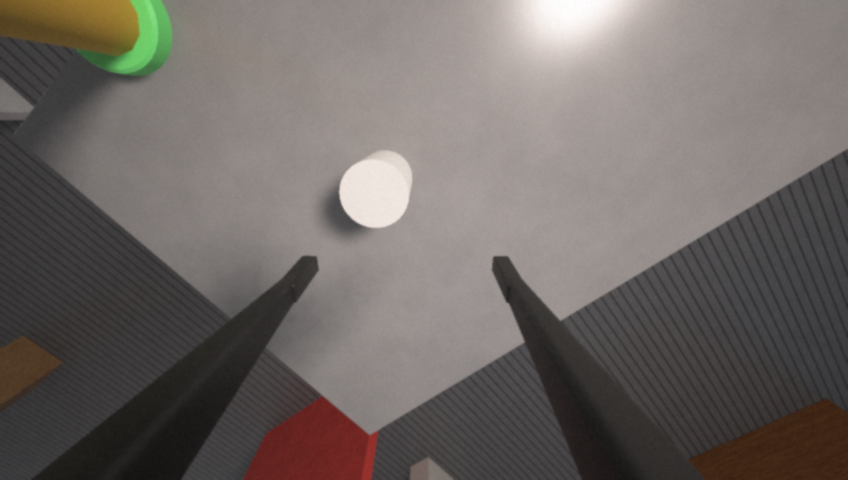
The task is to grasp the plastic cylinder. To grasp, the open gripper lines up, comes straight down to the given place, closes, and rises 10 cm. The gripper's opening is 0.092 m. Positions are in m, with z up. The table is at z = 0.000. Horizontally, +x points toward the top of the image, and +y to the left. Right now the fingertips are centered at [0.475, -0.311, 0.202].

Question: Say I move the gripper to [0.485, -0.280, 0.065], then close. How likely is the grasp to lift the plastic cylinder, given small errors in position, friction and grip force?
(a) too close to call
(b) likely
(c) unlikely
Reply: b
